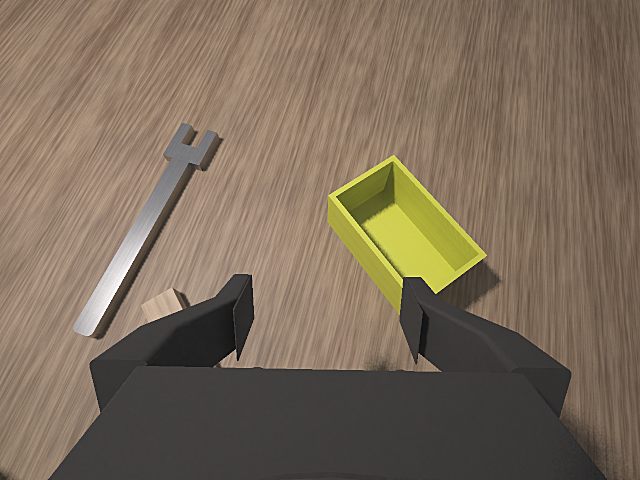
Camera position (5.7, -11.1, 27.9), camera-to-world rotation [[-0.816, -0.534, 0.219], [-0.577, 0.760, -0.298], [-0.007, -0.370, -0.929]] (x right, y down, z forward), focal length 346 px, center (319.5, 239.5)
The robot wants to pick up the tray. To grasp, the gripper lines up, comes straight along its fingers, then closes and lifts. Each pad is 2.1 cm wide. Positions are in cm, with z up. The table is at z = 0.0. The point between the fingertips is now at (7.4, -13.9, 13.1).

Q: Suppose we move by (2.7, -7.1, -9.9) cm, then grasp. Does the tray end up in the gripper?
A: Yes

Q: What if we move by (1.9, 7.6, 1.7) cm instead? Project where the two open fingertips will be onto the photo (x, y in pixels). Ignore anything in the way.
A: (55, 437) and (245, 442)

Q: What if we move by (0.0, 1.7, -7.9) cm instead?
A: (258, 346) and (360, 348)

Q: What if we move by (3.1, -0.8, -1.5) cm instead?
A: (222, 255) and (349, 256)

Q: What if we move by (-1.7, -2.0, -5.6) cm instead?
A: (315, 306) and (423, 308)

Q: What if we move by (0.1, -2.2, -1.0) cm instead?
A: (284, 264) and (418, 266)

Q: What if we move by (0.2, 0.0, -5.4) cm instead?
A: (268, 315) and (378, 317)

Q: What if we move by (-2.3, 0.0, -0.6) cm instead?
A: (296, 329) and (444, 332)
